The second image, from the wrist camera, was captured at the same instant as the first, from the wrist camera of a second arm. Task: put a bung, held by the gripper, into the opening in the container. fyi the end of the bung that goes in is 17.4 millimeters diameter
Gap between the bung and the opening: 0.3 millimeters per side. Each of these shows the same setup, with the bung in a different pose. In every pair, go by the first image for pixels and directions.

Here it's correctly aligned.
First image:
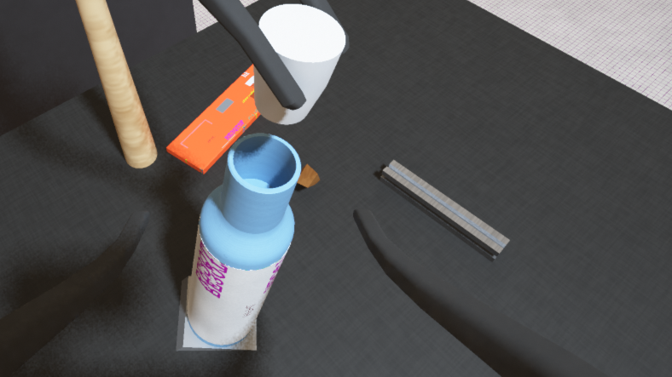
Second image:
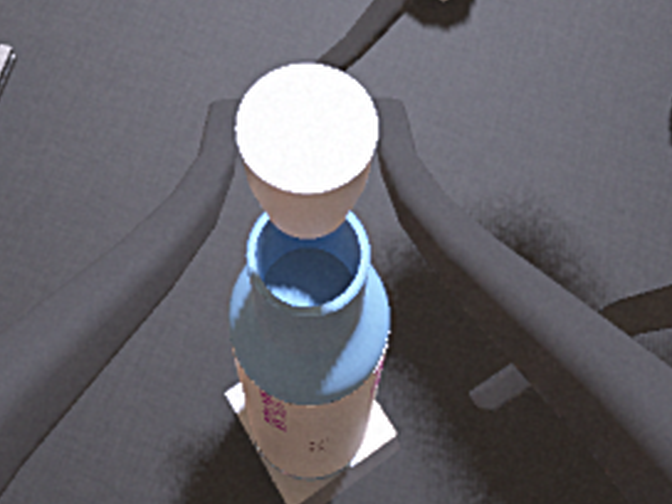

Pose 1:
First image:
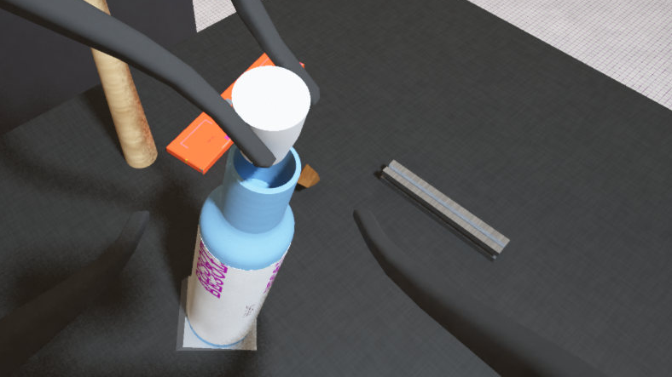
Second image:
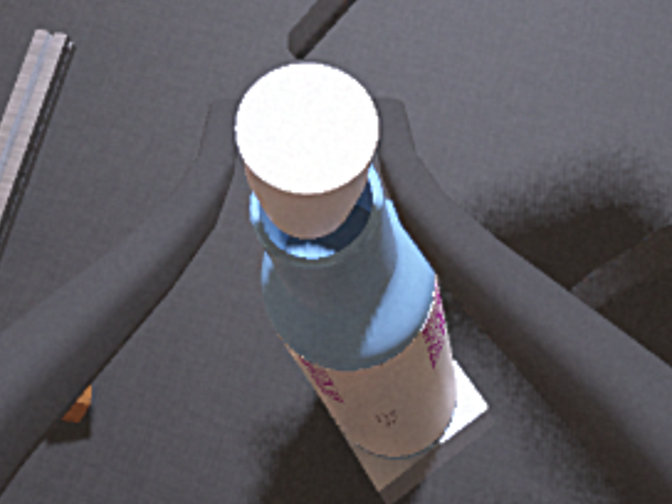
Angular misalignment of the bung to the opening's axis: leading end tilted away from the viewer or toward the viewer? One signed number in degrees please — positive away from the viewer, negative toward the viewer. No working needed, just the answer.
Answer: 9
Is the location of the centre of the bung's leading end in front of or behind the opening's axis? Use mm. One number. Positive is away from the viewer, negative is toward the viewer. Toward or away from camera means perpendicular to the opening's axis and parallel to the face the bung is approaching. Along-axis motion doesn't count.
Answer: 1
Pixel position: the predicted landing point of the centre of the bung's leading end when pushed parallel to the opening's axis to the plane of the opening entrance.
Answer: (259, 158)

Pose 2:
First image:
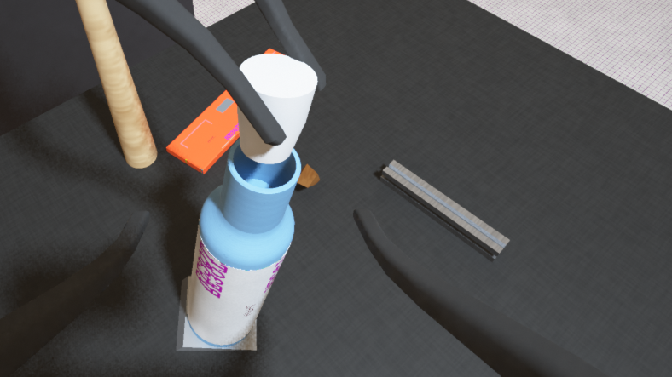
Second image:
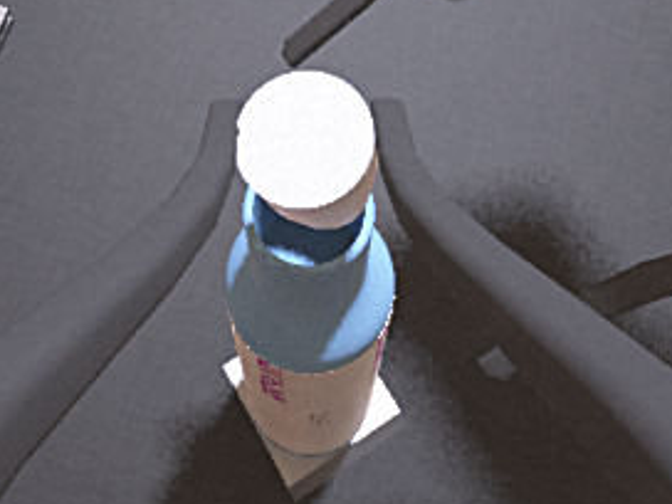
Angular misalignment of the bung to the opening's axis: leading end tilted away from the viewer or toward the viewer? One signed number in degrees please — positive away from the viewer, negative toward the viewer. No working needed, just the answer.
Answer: -11
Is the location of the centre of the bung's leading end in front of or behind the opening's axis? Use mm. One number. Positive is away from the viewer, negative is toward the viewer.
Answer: -3
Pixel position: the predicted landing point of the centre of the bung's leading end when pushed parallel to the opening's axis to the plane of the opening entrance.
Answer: (259, 167)

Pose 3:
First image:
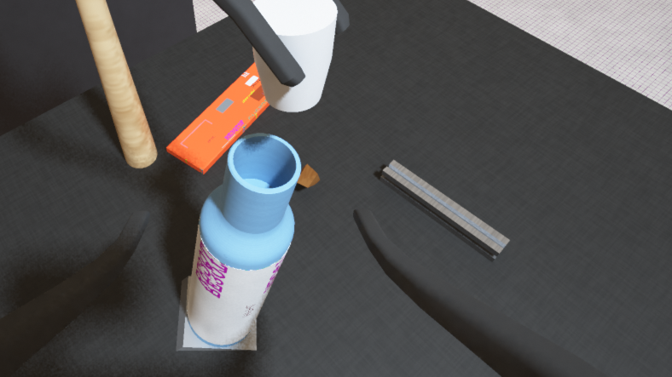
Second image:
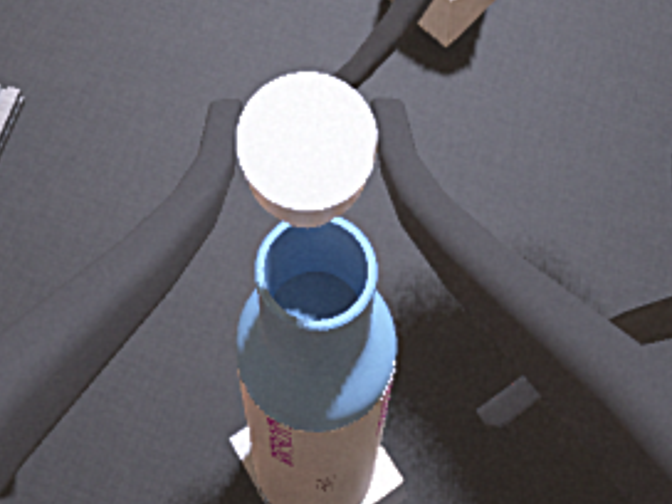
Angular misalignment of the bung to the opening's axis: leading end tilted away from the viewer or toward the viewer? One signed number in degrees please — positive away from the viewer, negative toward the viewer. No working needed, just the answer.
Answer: -4
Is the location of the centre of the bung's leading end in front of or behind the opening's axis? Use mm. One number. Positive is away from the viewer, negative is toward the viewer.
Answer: 1
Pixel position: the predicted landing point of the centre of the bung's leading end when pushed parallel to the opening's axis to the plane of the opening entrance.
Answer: (271, 160)
